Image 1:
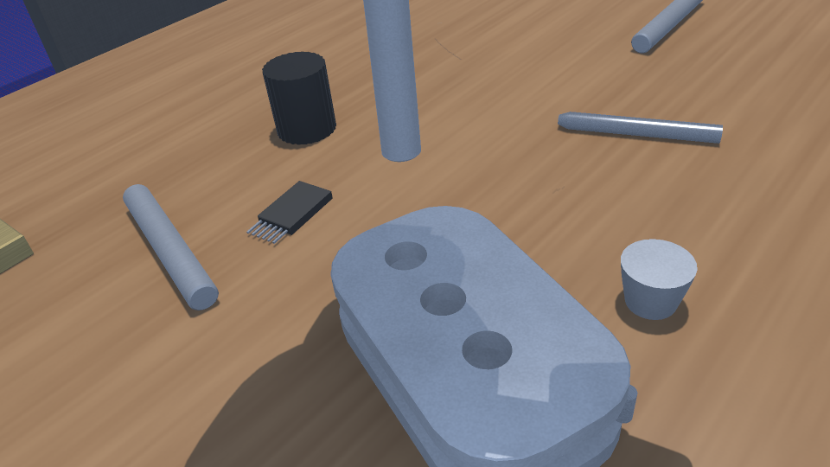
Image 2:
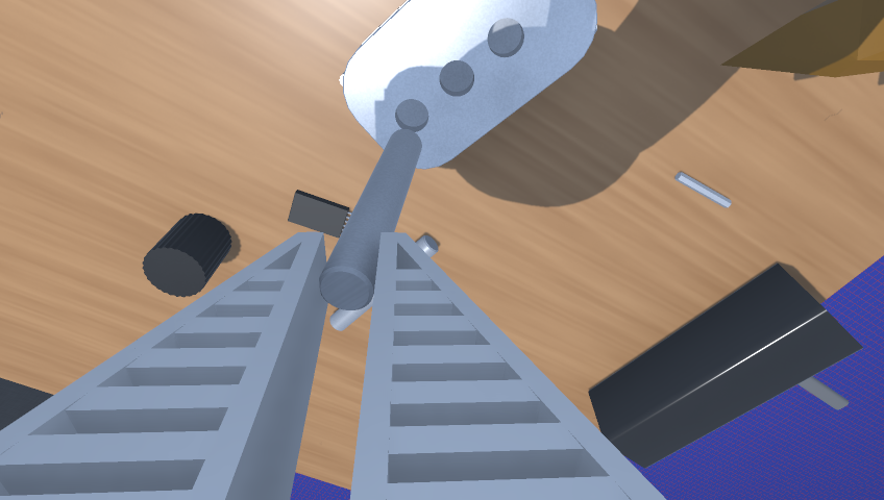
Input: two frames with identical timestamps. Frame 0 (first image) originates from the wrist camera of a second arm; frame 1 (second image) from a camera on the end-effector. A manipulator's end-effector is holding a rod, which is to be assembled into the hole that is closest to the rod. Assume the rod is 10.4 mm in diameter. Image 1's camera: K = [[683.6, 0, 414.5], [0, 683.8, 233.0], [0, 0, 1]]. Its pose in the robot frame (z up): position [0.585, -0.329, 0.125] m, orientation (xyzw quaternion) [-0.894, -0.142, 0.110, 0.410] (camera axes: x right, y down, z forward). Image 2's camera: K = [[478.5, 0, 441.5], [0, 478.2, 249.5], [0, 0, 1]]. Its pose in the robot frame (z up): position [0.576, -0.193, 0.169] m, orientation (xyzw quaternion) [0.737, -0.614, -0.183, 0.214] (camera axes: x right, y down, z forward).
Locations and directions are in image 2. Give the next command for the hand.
Swing the rod's back end 4 degrees right, pivoting on its tip. Shift the rod 2.3 mm to the far side. Then push it straight in.
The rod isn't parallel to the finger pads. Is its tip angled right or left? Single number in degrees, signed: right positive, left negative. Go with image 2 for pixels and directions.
8
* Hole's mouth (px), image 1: [405, 255]
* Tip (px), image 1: [401, 153]
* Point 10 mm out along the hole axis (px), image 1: [402, 229]
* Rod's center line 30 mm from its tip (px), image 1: [390, 42]
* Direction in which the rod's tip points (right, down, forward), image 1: [0.08, 0.81, 0.57]
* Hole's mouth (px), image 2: [411, 116]
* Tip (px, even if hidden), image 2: [405, 144]
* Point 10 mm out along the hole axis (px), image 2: [410, 124]
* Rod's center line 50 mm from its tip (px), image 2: [372, 225]
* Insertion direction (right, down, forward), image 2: [0.01, -0.54, 0.84]
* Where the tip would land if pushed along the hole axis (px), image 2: [412, 110]
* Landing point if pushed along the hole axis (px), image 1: [413, 256]
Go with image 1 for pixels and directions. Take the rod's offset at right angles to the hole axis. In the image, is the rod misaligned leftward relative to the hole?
No
